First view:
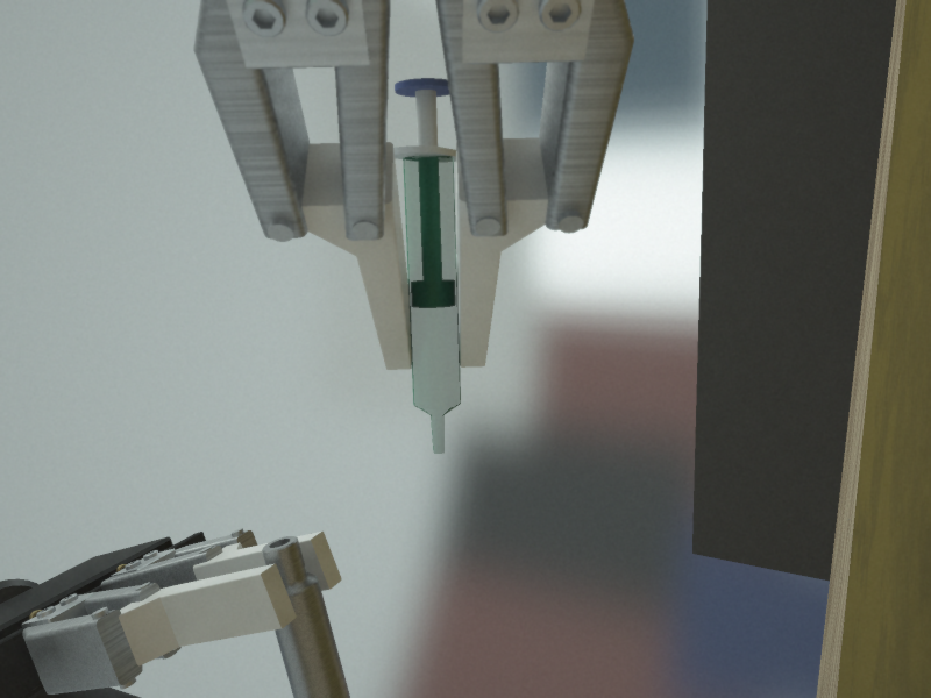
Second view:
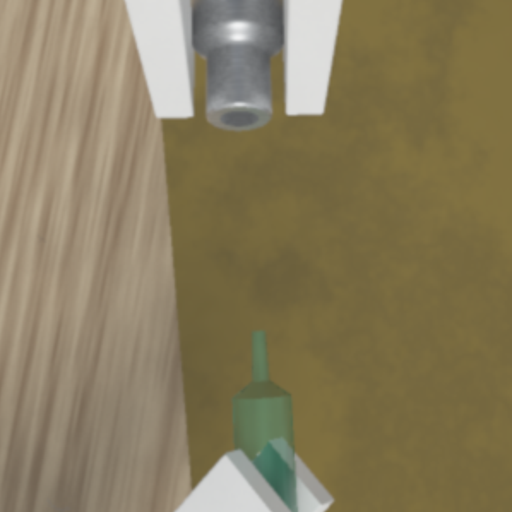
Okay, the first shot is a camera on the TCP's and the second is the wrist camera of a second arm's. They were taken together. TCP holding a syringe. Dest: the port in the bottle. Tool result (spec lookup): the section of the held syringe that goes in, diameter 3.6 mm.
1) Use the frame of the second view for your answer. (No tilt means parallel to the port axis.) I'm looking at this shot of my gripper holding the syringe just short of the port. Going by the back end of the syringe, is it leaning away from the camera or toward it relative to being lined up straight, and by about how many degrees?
Away from the camera, 13°
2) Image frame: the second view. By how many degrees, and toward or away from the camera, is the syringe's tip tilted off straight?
13 degrees, toward the camera.
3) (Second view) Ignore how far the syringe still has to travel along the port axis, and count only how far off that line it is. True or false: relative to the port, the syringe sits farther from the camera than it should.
True
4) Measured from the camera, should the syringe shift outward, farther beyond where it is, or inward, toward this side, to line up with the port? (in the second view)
Inward
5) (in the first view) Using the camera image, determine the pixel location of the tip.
(439, 452)
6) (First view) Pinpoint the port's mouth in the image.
(279, 543)
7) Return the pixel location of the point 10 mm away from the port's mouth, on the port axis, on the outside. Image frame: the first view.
(270, 511)
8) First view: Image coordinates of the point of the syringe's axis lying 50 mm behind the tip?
(431, 254)
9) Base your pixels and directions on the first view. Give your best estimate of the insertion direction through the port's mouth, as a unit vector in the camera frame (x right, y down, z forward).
[0.24, 0.97, 0.09]
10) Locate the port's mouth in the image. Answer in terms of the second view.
(239, 118)
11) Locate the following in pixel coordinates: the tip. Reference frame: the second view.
(258, 331)
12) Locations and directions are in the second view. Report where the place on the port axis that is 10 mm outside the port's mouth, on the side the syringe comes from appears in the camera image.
(240, 177)
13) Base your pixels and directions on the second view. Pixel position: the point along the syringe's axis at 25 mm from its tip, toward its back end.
(264, 460)
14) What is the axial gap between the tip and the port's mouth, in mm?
21.4 mm
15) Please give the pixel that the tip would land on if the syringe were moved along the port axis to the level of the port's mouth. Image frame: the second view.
(256, 230)
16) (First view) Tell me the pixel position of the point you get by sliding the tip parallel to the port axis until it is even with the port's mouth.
(458, 531)
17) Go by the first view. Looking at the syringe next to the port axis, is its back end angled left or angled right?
right
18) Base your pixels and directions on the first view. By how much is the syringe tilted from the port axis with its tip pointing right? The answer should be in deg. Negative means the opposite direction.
-11
